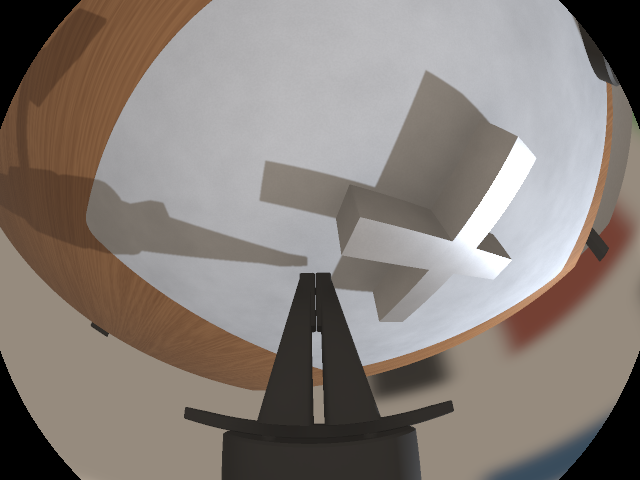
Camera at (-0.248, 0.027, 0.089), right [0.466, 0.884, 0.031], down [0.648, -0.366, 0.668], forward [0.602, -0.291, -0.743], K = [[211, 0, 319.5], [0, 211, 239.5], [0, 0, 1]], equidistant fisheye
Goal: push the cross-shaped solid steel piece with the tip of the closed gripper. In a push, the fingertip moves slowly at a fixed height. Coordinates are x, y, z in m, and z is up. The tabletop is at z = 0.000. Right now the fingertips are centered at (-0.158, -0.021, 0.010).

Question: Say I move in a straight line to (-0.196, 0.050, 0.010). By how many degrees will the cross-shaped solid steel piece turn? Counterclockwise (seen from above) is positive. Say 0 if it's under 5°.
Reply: -35
